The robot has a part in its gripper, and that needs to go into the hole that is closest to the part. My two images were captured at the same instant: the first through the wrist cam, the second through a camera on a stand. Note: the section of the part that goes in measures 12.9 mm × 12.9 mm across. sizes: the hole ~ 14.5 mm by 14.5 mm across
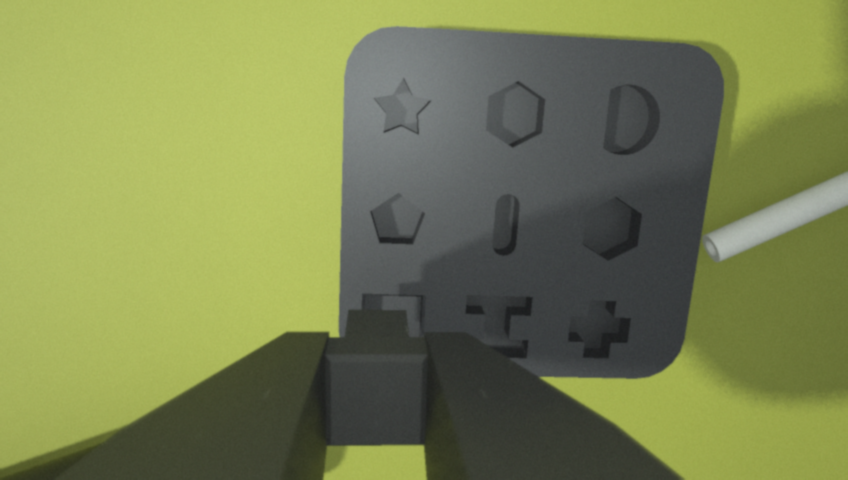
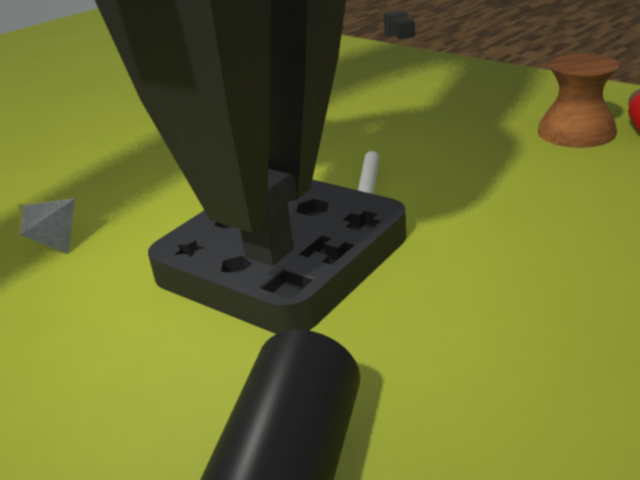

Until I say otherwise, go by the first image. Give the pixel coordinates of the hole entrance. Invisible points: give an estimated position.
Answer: [392, 324]
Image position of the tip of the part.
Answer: [377, 336]
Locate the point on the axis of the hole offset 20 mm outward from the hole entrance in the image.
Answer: [394, 358]
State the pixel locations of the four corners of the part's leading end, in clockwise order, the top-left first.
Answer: [348, 309], [406, 309], [404, 363], [348, 363]
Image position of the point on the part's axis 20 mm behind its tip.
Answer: [376, 376]
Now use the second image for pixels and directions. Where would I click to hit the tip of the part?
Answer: [269, 253]
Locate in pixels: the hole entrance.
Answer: [287, 282]
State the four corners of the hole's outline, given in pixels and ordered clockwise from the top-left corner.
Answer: [260, 287], [283, 268], [313, 278], [290, 298]
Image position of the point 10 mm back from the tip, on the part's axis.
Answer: [266, 230]
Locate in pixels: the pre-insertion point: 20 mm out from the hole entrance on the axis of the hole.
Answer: [280, 238]
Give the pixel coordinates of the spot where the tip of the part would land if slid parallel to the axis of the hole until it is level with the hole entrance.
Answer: [274, 286]
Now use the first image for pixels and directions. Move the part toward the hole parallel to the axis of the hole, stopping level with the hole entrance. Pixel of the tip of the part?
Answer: [377, 313]
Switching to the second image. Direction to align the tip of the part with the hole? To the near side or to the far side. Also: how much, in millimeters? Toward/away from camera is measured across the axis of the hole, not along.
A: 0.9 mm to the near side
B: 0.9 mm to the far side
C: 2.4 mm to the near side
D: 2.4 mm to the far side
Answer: B
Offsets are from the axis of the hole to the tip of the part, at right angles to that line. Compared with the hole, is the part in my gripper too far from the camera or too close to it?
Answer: It's too close to the camera.
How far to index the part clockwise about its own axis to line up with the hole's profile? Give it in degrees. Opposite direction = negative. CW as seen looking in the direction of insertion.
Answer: 1
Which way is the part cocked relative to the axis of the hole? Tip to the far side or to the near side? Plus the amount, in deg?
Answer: 0°
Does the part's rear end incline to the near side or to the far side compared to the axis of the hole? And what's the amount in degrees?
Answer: 0°
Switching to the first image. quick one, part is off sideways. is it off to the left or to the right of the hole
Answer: to the left
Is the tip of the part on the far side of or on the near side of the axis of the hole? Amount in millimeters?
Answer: 3.1 mm to the near side
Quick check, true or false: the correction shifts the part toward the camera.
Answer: False
